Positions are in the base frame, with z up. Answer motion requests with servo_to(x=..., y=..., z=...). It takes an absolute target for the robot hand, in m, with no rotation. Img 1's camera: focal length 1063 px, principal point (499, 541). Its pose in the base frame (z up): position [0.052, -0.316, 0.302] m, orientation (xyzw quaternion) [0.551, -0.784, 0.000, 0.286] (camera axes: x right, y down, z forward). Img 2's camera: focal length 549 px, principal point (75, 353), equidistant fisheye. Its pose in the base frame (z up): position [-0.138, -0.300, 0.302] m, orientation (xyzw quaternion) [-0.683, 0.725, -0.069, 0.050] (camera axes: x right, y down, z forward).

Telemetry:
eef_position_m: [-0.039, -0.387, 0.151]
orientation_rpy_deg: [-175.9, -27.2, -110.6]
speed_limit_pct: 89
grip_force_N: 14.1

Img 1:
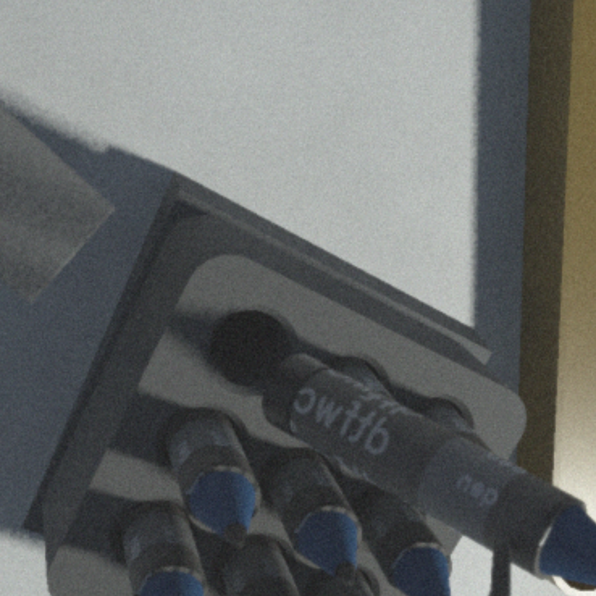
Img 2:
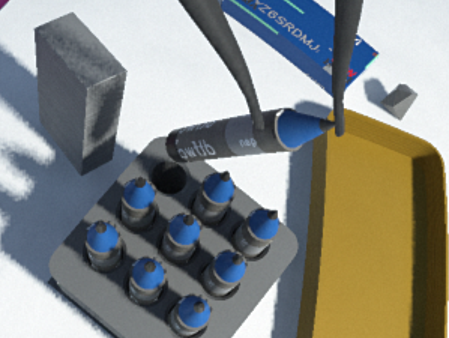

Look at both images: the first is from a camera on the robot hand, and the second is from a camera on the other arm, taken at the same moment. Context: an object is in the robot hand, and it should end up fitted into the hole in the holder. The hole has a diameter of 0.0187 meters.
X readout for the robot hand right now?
-0.039

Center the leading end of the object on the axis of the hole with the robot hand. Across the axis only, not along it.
servo_to(x=-0.041, y=-0.385, z=0.150)
